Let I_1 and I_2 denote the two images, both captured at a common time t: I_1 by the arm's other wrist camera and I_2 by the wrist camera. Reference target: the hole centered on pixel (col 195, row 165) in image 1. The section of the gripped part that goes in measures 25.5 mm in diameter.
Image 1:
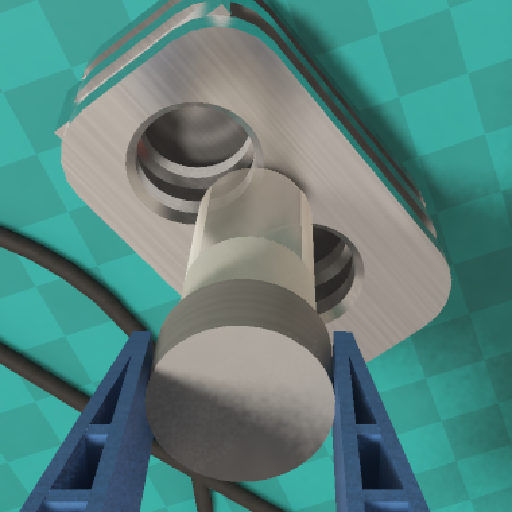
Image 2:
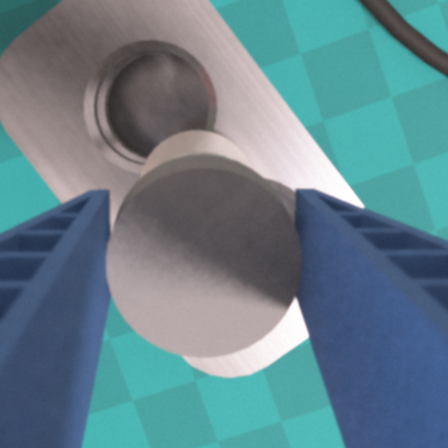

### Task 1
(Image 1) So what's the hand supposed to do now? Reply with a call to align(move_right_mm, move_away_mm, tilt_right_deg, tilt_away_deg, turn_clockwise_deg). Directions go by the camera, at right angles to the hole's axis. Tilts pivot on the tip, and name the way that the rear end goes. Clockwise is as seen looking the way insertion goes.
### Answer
align(-12.9, -13.0, 4, 5, 0)
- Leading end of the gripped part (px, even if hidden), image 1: [255, 218]
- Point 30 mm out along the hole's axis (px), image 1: [192, 238]
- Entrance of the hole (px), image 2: [253, 243]
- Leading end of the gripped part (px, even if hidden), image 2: [196, 186]
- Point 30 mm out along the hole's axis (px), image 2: [253, 267]
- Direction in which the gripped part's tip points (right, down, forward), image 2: [0.01, -0.22, 0.98]
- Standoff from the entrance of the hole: 1.3 mm
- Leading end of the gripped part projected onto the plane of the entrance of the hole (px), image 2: [196, 185]
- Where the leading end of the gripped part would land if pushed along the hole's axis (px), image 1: [255, 215]
